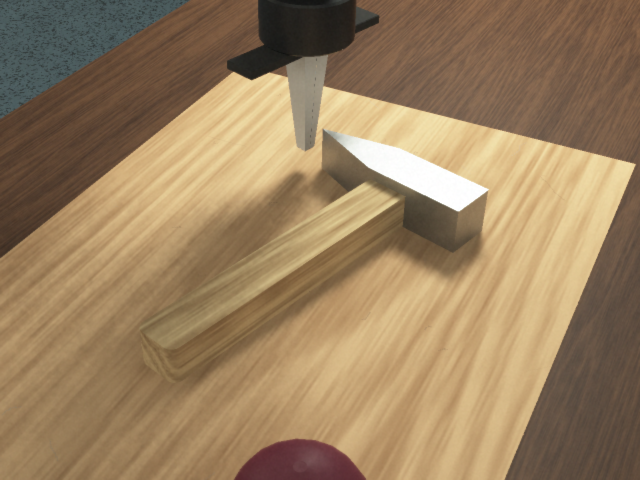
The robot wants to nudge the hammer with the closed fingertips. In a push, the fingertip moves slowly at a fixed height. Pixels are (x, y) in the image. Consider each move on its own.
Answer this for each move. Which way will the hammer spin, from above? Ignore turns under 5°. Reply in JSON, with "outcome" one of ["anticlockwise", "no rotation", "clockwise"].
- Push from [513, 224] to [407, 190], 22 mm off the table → {"outcome": "no rotation"}
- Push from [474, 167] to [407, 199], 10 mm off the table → {"outcome": "no rotation"}
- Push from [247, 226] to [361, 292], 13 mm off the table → {"outcome": "anticlockwise"}
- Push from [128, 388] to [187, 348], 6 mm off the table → {"outcome": "no rotation"}
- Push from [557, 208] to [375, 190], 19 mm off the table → {"outcome": "clockwise"}
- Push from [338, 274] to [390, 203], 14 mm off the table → {"outcome": "clockwise"}
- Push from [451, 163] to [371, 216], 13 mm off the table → {"outcome": "no rotation"}
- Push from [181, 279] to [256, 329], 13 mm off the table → {"outcome": "anticlockwise"}
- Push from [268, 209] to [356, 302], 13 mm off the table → {"outcome": "anticlockwise"}
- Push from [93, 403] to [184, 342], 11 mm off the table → {"outcome": "no rotation"}
